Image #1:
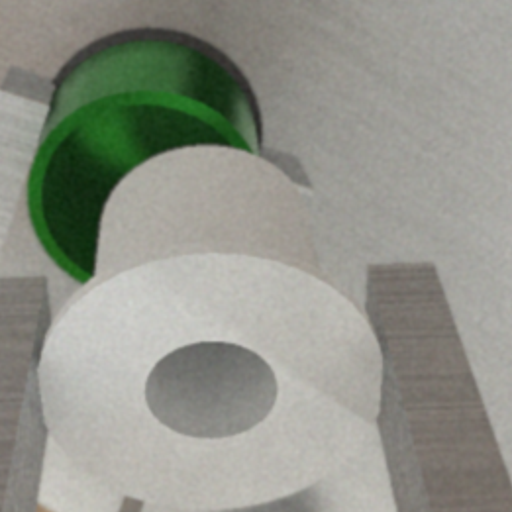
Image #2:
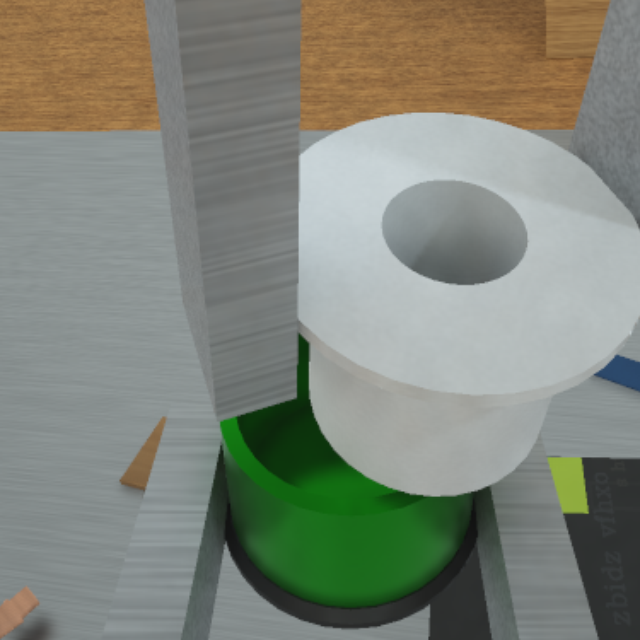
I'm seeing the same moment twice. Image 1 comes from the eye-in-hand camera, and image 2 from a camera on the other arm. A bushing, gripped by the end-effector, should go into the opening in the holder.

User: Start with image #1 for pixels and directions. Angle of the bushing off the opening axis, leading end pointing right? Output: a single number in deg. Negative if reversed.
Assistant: -0.4
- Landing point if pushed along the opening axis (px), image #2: [425, 398]
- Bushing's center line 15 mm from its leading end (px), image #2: [439, 311]
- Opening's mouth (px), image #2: [352, 394]
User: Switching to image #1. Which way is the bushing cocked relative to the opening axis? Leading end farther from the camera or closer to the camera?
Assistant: Closer
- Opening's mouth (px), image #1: [145, 199]
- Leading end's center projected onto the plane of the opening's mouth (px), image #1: [205, 222]
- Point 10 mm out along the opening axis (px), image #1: [142, 236]
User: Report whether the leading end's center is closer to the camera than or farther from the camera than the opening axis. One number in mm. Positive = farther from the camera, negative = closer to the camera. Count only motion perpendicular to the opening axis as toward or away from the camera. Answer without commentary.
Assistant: 4
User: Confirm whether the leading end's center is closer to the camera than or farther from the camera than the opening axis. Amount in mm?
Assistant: 4 mm farther
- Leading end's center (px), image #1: [205, 233]
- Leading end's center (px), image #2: [426, 383]
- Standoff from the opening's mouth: 3 mm
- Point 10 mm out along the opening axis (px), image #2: [352, 341]
